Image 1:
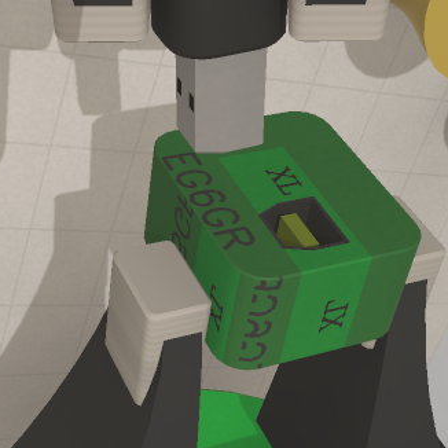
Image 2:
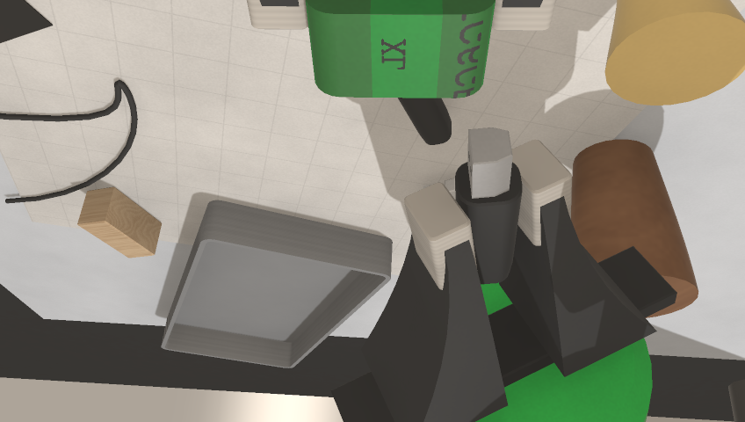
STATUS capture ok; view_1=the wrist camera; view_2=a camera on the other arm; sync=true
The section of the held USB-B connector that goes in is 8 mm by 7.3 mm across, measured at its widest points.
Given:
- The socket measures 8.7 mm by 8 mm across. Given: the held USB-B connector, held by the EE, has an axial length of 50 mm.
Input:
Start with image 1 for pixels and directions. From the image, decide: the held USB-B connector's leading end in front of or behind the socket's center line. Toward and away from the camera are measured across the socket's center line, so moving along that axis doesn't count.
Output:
in front
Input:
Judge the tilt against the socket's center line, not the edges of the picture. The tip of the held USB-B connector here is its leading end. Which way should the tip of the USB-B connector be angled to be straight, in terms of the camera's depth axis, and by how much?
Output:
Away from the camera, 2°
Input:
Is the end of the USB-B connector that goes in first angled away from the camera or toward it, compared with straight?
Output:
toward
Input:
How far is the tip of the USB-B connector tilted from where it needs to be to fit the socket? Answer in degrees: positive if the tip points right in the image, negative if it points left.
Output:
+7°
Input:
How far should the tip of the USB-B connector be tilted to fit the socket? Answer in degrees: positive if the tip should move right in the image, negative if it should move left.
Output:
-7°
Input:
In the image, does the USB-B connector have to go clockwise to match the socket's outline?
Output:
No.
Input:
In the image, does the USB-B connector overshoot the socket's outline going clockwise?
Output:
Yes.
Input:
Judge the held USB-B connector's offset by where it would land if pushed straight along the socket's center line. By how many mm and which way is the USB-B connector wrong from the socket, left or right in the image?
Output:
12 mm left
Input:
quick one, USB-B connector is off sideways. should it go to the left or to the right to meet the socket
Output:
to the right
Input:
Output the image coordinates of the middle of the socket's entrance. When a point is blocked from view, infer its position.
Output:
[301, 225]
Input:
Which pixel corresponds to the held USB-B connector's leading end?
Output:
[217, 134]
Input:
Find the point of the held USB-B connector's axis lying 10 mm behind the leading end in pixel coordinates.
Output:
[218, 50]
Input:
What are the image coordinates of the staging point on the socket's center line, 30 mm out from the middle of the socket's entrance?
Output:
[354, 7]
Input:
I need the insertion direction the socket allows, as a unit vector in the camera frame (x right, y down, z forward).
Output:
[-0.09, 0.70, 0.70]
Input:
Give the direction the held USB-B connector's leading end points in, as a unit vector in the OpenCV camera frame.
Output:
[0.03, 0.74, 0.67]
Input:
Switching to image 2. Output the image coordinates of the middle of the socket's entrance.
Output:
[408, 63]
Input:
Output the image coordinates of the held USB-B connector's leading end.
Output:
[490, 144]
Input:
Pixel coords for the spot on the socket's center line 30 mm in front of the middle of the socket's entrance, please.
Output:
[405, 179]
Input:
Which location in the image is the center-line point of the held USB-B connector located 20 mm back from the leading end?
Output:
[487, 201]
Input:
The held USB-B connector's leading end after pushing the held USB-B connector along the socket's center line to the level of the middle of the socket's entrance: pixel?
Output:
[503, 70]
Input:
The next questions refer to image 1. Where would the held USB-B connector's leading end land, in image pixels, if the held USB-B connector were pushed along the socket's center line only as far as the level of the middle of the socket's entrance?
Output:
[197, 255]
